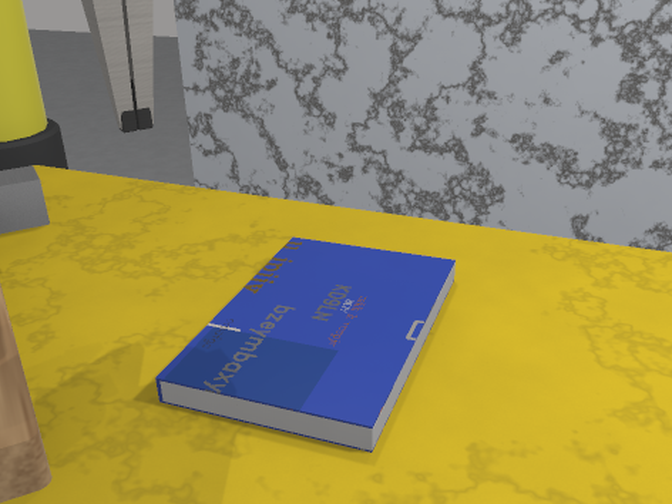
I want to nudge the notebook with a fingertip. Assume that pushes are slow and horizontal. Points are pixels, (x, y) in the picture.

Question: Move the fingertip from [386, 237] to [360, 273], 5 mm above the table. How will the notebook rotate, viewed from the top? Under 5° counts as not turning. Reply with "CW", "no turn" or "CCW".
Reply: no turn
